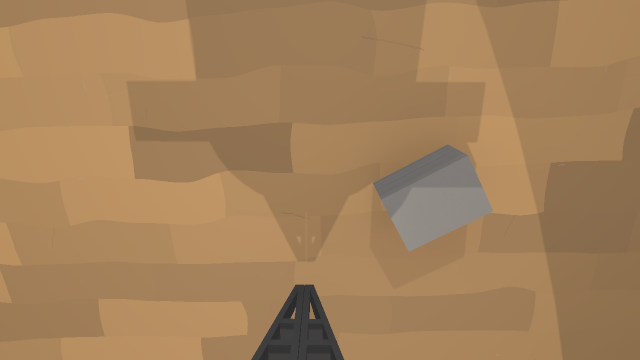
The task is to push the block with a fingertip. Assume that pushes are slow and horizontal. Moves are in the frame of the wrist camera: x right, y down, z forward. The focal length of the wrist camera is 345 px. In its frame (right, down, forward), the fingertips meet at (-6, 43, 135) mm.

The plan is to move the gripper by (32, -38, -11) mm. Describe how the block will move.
It slides, and turns clockwise by about 20° (seen from above).

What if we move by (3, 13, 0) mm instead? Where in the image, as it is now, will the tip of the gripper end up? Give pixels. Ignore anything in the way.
(313, 323)

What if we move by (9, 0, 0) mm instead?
(328, 289)

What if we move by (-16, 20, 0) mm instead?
(263, 341)
